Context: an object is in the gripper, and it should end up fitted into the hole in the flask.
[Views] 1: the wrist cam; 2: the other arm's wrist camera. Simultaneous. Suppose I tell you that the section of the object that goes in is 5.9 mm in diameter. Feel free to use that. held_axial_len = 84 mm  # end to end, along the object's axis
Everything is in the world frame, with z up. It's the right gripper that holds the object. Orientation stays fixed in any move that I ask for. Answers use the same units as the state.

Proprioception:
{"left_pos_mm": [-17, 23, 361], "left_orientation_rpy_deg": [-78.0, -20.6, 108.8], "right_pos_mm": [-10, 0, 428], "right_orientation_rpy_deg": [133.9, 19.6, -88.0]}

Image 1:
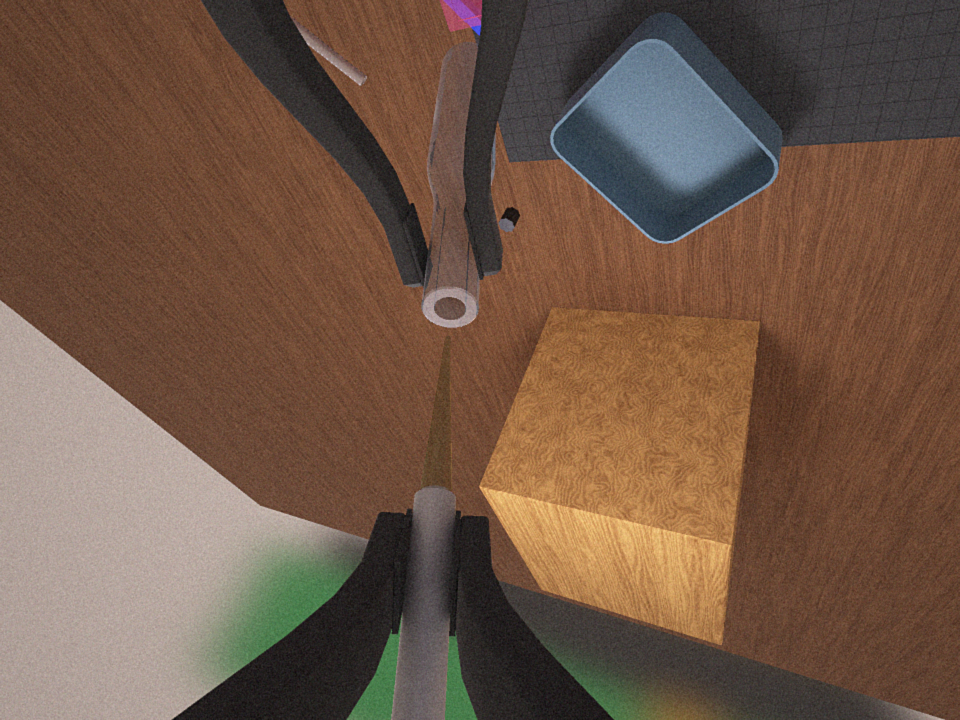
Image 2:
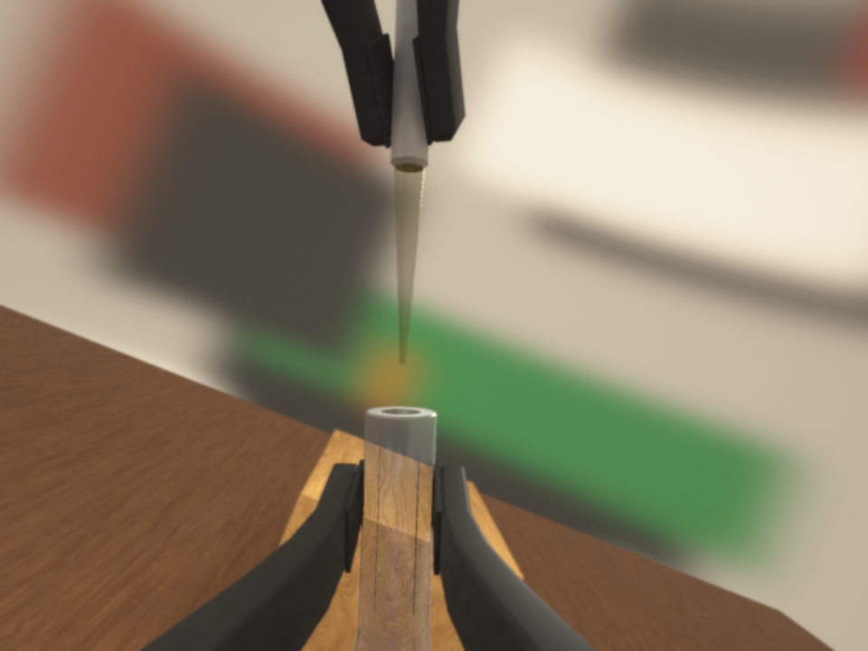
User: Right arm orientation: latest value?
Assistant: [133.9, 19.6, -88.0]
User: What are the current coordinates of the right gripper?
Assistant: [-10, 0, 428]
